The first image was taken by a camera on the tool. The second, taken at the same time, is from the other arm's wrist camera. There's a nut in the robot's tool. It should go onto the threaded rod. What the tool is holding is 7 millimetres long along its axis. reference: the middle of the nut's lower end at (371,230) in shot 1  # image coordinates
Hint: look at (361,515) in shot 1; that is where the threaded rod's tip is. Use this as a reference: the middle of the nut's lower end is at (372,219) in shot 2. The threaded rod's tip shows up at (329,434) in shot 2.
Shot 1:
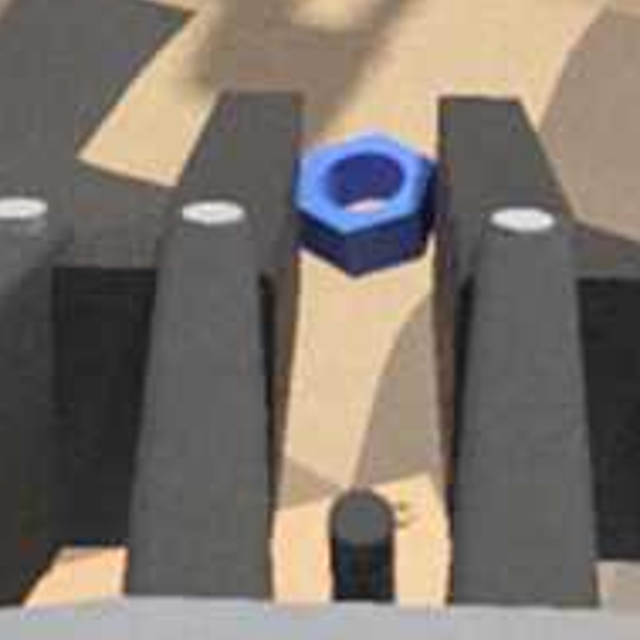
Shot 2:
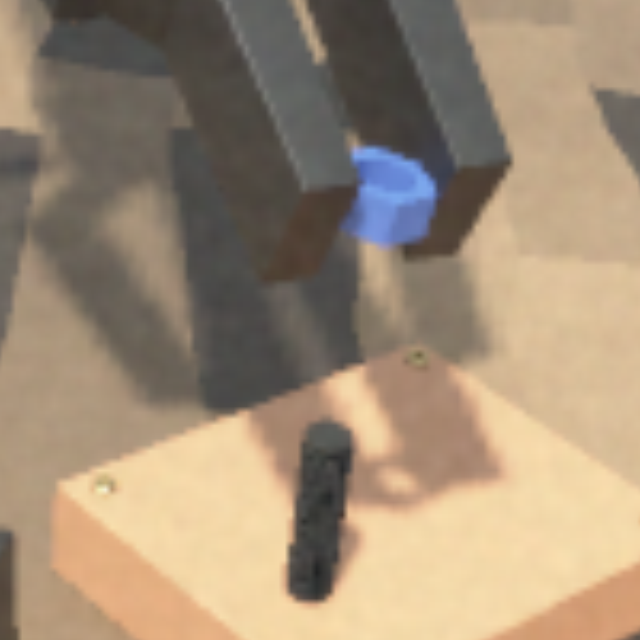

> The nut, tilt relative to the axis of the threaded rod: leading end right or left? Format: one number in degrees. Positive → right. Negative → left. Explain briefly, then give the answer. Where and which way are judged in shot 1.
Leading end at (371,230)
10 mm back along its center line: (358,155)
If it were straight, that would be at (369,159)
The difference has a component of 11.3 px left
At about 10.27 px/mm, that's 11.3 / 10.27 = 1.1 mm
Its top leans asin(1.1 / 10) = 6° that way, so its leading end points right
Final answer: +6
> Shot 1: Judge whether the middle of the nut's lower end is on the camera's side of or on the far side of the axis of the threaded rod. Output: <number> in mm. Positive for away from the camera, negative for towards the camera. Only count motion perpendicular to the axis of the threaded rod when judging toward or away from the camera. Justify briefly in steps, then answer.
Shot 1: leading end at (371,230), threaded rod at (361,515)
Shot 2: leading end at (372,219), threaded rod at (329,434)
Let g be the gap along the axis, d the offset away from shot 1's camera, and s the offset to the right in shot 1
s ≈ 1.9 mm
In shot 1 it looks 28.2 mm out along the axis: 0.57 g + 0.82 d - 0.01 s = 28.2
In shot 2 it looks 29.4 mm out along the axis: 0.83 g - 0.48 d - 0.29 s = 29.4
Solving: g = 39.9 mm, d = 6.7 mm
Final answer: +6.7
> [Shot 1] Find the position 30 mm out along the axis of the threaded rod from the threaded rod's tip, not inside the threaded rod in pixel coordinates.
(355,344)
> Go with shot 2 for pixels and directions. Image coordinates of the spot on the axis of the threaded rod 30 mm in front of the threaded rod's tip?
(353,256)
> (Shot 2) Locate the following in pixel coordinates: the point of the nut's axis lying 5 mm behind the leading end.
(382,187)
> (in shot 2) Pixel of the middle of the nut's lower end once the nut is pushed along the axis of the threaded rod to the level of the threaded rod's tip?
(338,461)
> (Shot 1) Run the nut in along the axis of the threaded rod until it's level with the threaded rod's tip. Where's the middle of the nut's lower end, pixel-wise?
(376,467)
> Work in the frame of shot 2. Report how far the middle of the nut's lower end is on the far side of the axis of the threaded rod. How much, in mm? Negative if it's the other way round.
-6.6
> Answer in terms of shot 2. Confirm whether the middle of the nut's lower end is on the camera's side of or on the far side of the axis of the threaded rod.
camera's side
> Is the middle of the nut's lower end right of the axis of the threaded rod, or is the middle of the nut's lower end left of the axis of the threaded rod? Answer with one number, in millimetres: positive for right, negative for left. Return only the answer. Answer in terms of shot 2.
+1.9
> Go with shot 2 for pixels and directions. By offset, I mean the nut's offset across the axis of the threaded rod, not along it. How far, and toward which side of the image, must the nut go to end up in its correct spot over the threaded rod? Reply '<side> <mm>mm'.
left 1.9mm
